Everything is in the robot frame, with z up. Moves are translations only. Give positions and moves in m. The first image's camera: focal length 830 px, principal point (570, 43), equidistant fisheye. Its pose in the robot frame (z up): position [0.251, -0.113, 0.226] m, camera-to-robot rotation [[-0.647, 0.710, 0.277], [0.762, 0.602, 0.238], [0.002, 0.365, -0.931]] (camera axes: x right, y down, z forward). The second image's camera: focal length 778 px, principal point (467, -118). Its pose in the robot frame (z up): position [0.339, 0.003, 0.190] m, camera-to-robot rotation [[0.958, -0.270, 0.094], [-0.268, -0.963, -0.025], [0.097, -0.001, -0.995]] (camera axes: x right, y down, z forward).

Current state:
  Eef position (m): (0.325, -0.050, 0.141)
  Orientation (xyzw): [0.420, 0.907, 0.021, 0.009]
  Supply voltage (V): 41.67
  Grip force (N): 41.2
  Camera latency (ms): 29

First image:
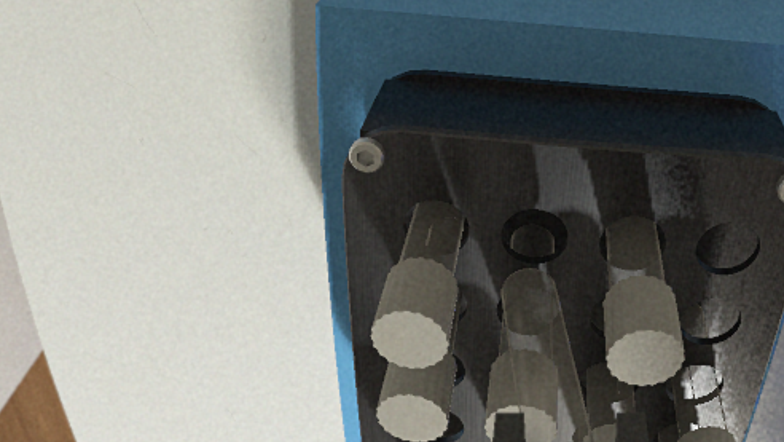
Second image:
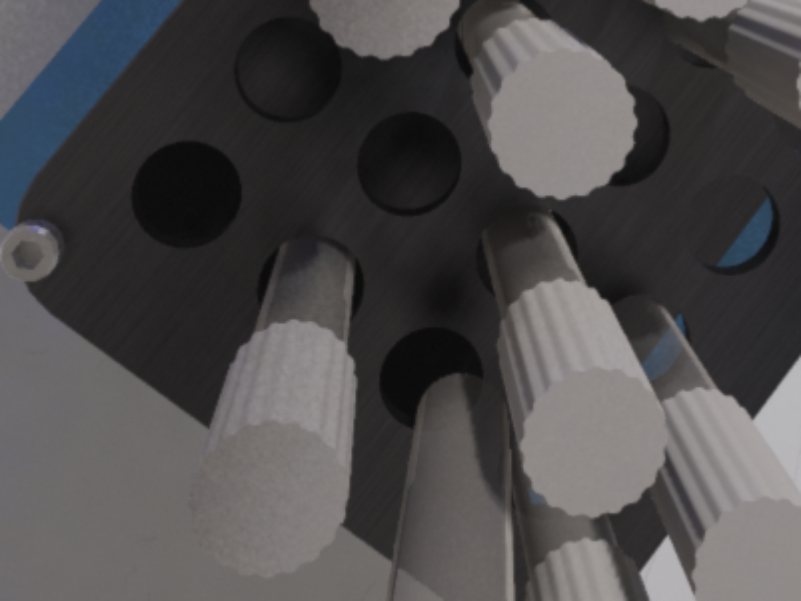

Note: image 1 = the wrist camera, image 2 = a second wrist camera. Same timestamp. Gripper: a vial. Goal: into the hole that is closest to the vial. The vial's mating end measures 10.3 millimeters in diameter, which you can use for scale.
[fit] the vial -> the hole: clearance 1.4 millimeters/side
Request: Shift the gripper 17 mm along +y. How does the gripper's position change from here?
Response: (0.000, 0.017, 0.000)
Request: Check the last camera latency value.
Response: 29 ms
